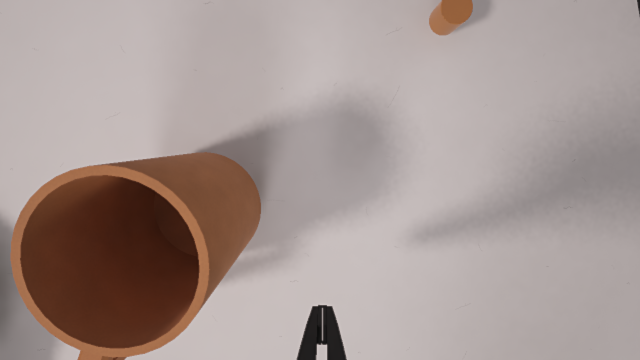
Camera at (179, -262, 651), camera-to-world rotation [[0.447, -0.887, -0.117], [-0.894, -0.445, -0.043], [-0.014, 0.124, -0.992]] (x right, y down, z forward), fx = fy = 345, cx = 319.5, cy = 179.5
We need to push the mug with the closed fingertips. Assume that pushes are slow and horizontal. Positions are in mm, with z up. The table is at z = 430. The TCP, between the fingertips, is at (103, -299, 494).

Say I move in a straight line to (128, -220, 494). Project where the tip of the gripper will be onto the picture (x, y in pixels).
(192, 193)

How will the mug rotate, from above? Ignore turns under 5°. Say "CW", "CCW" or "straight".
CCW
